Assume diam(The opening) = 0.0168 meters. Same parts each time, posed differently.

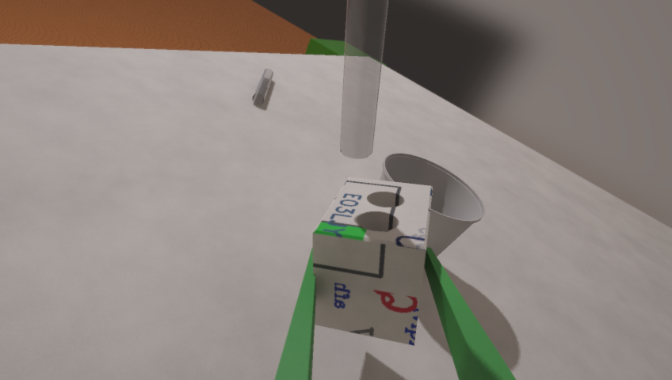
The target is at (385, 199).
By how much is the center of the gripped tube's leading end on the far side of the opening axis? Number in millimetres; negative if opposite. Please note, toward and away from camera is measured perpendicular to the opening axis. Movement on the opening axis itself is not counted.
-8

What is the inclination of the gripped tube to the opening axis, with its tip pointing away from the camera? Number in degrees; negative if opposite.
+10.5

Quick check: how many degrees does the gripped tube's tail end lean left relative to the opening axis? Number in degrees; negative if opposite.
-2.6

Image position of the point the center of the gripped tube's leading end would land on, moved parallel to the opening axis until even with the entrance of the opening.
(354, 205)

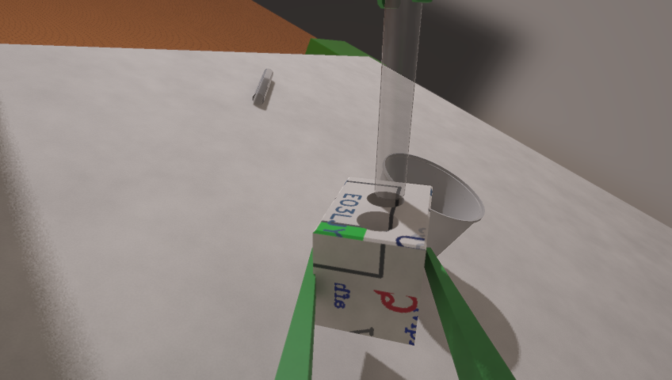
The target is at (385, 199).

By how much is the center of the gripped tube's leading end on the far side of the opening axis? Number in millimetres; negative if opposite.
-1

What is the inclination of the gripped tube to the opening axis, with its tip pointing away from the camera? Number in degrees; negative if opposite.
0.0

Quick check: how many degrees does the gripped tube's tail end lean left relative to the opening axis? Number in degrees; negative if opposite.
0.0

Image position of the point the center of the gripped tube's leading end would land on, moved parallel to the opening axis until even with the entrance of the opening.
(388, 200)

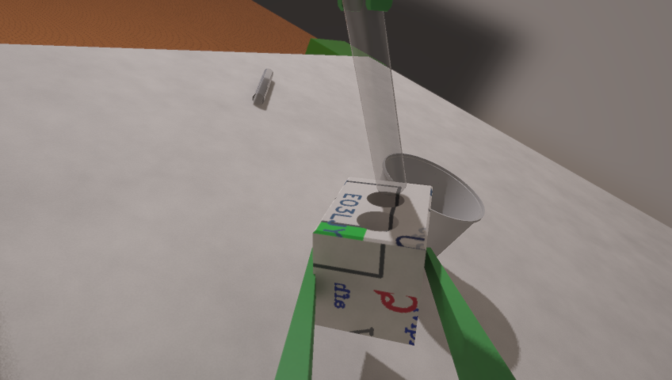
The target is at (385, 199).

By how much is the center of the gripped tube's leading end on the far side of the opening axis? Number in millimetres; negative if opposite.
+4

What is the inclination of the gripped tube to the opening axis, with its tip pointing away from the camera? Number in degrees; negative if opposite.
+11.6

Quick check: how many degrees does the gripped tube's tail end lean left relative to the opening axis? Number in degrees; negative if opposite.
+11.0

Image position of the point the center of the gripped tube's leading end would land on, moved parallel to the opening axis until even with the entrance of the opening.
(391, 195)

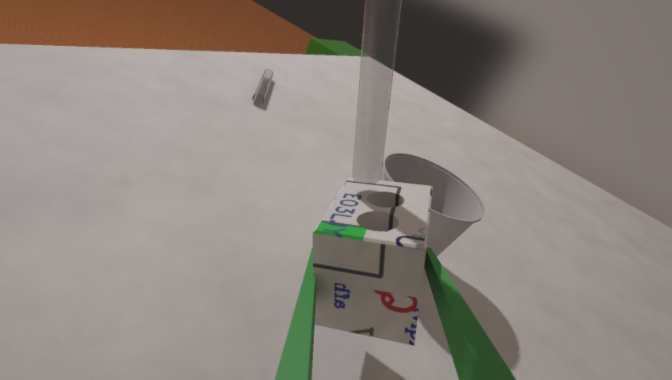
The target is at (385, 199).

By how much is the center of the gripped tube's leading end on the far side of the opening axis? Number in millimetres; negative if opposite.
+6

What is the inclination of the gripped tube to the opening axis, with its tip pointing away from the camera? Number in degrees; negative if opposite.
+3.4

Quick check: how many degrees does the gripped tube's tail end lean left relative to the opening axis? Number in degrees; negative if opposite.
-2.6

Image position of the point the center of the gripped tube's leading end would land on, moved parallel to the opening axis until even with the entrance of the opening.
(365, 192)

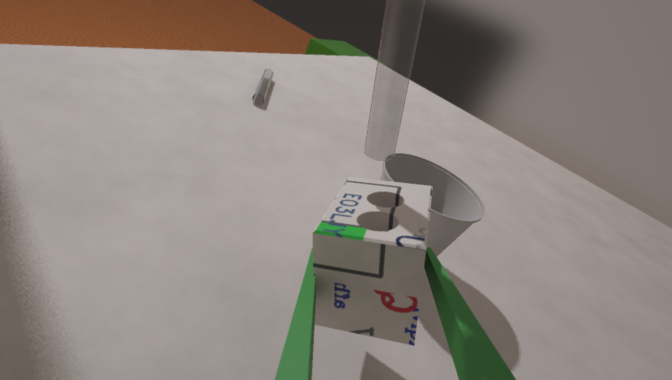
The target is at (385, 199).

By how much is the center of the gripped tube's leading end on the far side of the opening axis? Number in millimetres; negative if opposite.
+3

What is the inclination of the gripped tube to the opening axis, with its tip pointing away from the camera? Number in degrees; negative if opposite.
+6.5

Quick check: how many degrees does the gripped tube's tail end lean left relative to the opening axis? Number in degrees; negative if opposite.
-6.0

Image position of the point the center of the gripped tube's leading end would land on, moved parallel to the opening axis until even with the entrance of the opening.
(376, 195)

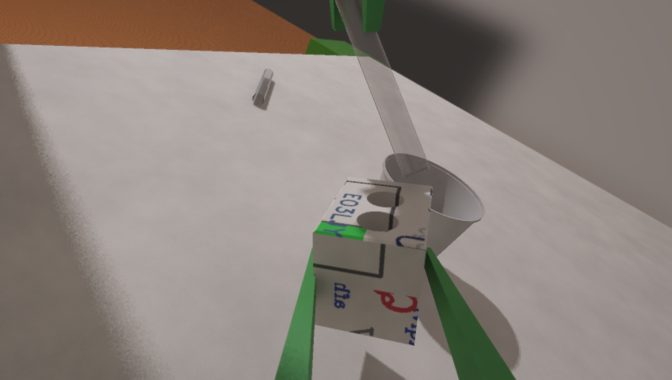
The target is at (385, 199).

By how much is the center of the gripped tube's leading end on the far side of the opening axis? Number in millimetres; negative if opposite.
+21

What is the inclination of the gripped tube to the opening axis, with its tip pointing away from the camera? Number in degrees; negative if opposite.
-23.2

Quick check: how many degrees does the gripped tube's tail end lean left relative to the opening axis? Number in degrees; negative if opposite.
+25.8

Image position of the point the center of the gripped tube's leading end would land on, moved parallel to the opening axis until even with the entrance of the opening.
(415, 184)

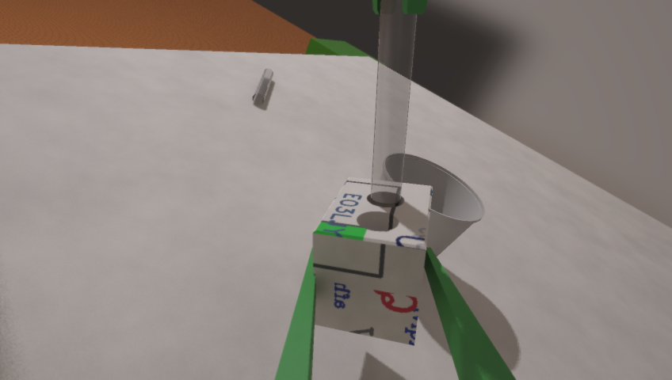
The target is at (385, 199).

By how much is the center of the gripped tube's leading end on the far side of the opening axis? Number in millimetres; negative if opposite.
0

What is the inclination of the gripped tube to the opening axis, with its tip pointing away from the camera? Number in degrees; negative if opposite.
0.0

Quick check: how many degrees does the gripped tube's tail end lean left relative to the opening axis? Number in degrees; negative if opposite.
0.0

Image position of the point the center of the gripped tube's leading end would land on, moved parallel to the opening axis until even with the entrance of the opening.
(385, 199)

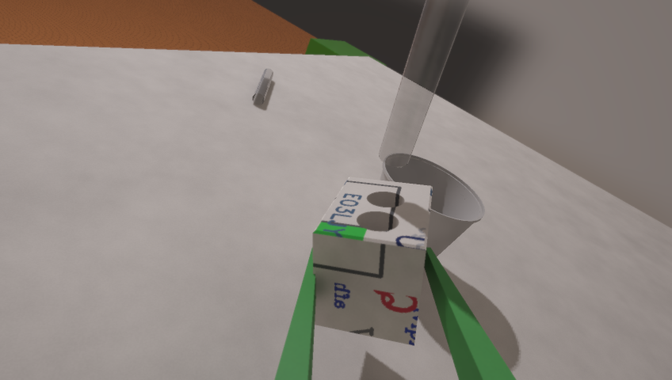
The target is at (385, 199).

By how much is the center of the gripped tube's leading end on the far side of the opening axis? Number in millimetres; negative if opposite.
+2

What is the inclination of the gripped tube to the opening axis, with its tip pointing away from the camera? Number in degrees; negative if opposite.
+14.3

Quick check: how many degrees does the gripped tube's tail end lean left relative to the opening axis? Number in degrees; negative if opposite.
-12.1

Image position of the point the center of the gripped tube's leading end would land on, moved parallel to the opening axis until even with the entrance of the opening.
(390, 197)
